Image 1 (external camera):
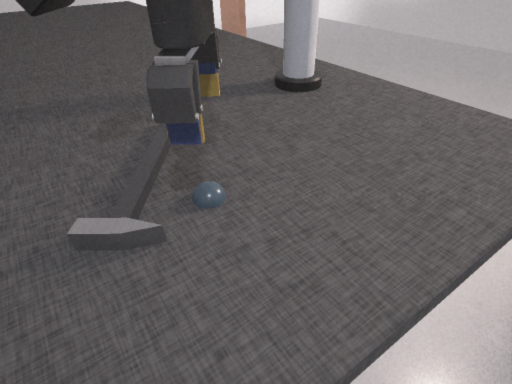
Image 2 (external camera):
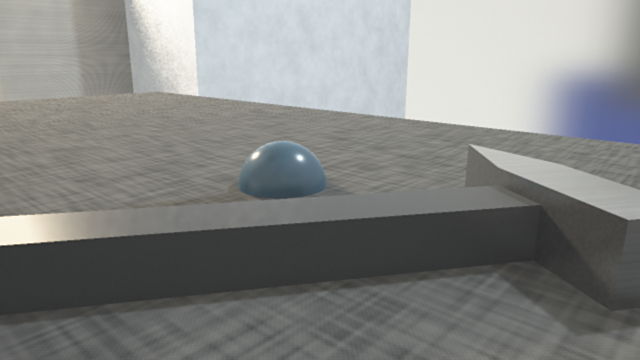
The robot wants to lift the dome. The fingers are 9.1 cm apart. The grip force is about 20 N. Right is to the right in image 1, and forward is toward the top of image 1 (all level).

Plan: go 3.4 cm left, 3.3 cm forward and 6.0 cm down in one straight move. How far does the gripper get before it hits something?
All the way
